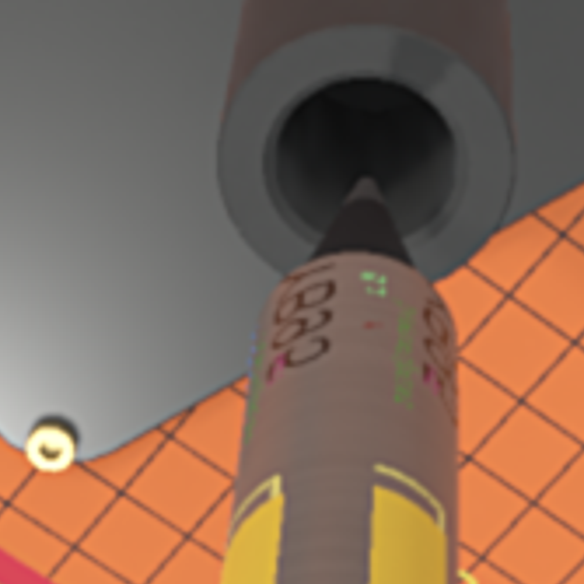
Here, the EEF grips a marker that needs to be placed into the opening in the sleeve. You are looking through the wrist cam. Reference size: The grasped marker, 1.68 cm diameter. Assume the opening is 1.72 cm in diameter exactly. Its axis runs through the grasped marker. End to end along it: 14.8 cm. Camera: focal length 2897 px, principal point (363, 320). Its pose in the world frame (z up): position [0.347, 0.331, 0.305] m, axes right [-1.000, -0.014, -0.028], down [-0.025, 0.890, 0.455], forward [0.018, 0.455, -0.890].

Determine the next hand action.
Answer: It's lined up and straight, so guide it straight in.
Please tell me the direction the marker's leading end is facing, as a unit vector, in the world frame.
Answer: [0.00, 0.00, -1.00]
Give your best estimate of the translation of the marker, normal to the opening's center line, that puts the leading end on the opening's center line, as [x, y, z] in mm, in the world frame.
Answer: [0.2, -0.1, 0.0]
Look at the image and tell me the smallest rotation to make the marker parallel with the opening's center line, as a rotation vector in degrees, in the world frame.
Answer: [0, 0, 0]
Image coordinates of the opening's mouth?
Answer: (365, 166)
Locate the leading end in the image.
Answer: (366, 186)
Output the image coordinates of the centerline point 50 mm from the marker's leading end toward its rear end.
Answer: (349, 457)
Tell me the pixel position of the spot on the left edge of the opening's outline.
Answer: (273, 160)
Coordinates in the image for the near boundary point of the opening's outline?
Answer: (371, 80)
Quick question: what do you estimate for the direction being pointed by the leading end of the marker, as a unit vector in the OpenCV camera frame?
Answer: [0.03, -0.45, 0.89]
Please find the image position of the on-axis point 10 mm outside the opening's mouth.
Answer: (362, 212)
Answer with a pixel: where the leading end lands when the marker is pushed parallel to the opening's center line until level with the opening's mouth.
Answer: (367, 167)
